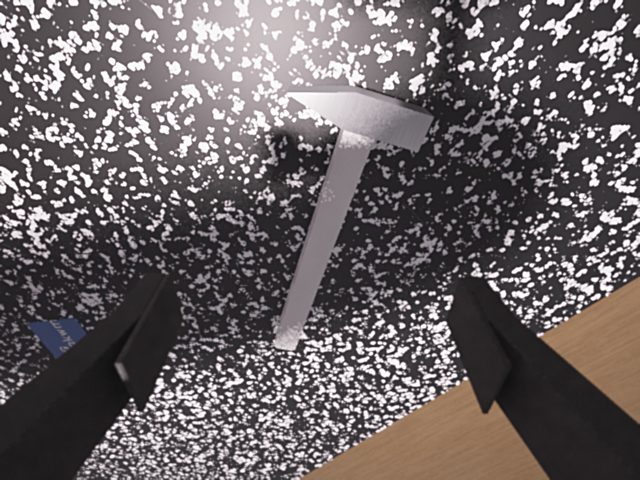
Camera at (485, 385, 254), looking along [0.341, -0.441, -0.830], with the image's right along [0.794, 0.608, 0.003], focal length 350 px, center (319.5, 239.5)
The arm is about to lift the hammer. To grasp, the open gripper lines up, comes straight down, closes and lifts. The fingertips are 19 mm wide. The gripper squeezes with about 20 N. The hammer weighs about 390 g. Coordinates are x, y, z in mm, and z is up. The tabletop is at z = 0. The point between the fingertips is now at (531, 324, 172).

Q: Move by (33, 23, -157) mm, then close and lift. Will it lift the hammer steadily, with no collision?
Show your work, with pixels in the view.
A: Open fingertips: (313, 140) and (437, 142)
Their height above the table: 15 mm
Way in: clear.
The fingers overlap it by 9 mm from their tips.
Width at the pads: 58 mm
Once gripped, the pads press on it about 15° from head-on.
Weight: about 390 g
Center of mass: (360, 138), 12 mm horizontally from the middle of where it's gripped
The pads can hold that.
Answer: Yes

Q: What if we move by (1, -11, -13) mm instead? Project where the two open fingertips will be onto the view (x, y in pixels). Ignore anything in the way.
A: (180, 291) and (418, 293)

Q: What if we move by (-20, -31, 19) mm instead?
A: (44, 374) and (344, 376)
